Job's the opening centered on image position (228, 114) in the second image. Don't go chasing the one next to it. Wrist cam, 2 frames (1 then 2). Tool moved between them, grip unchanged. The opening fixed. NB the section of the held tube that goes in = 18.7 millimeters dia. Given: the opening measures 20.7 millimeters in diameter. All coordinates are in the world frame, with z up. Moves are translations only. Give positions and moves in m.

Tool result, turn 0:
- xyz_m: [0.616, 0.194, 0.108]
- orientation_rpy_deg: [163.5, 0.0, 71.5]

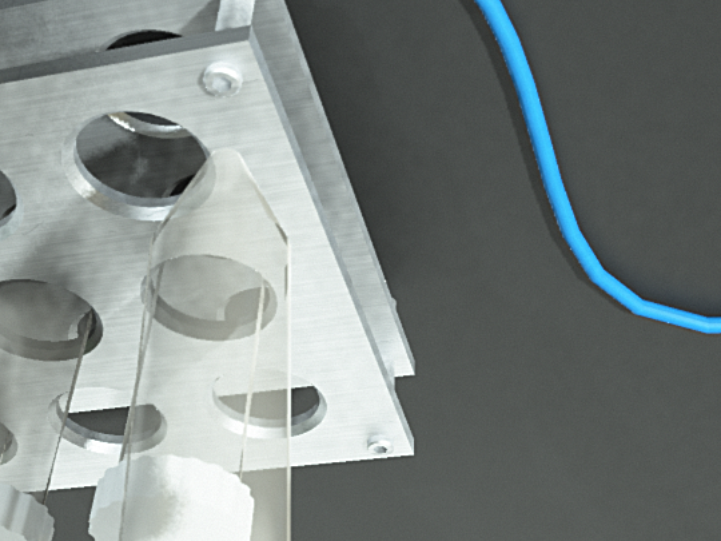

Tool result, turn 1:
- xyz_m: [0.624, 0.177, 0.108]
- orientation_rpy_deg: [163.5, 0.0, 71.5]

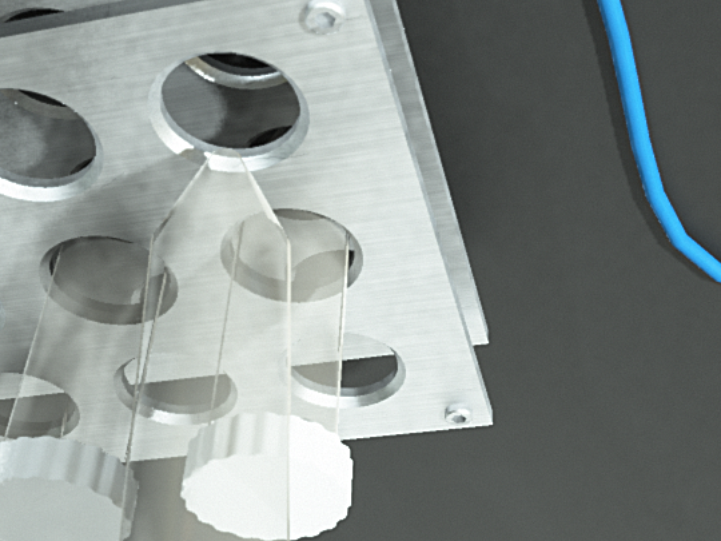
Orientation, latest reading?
[163.5, 0.0, 71.5]
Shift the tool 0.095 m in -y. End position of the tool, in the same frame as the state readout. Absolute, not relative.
[0.624, 0.082, 0.108]
